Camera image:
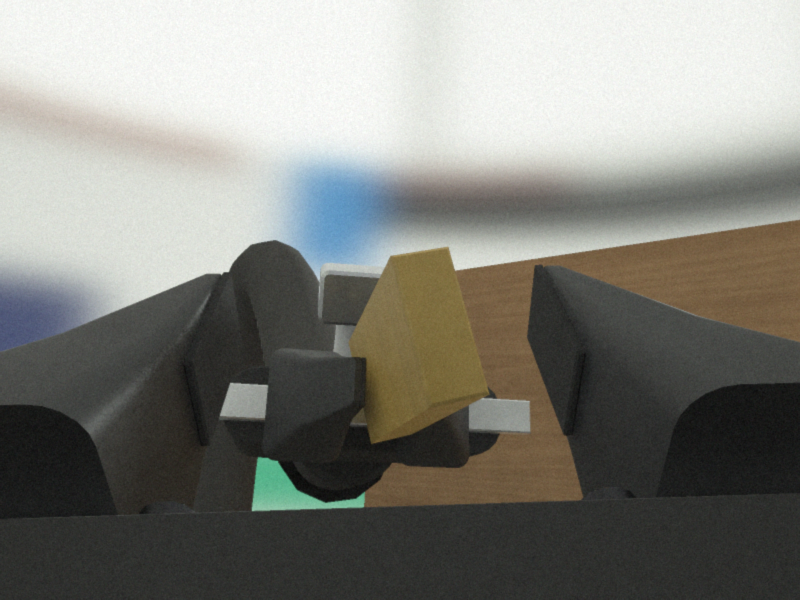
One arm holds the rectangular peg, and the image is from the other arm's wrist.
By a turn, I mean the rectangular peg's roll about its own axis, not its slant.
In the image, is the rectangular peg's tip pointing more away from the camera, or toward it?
Toward
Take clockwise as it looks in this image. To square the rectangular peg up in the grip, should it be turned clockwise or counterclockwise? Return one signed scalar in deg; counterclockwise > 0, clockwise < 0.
-15
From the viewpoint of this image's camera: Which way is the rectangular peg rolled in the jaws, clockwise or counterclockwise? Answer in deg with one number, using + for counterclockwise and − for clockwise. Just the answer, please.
+15
